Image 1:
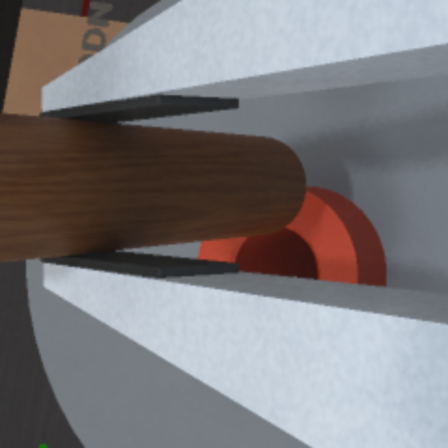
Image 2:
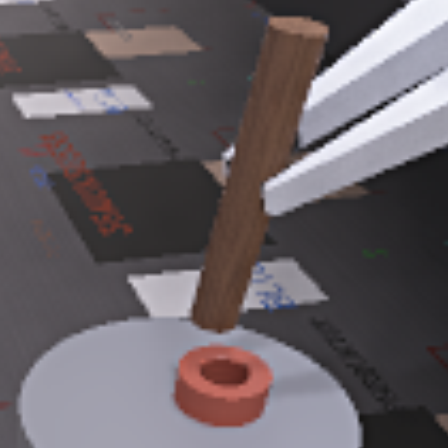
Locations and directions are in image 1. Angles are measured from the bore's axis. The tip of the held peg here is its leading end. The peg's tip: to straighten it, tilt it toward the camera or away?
Toward, by 4.1°.
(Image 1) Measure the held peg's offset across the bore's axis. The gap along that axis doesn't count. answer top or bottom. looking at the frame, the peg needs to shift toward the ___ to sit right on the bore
bottom
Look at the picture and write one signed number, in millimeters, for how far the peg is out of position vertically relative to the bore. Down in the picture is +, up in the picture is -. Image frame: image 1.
-15.4 mm
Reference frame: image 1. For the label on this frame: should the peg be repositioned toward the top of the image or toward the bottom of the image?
Bottom
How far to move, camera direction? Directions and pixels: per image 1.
3.6 mm away from the camera.
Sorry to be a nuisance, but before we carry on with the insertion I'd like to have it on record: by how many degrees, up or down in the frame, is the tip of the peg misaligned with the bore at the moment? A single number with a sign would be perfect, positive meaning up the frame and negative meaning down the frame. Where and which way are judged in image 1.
+2.5°
